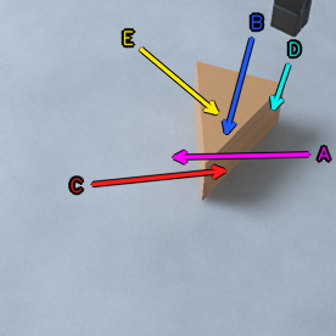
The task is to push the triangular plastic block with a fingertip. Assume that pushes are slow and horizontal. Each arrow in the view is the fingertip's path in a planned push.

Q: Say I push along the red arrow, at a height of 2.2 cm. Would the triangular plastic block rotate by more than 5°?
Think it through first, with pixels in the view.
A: The push goes from (93, 184) to (223, 170).
In the view, it goes mostly right.
The center of mass is at (226, 121). Projected to the push's height, it's at (228, 111).
The push's line passes below the center of mass.
Pushing right, below the center of mass, turns it counterclockwise.
Answer: Yes
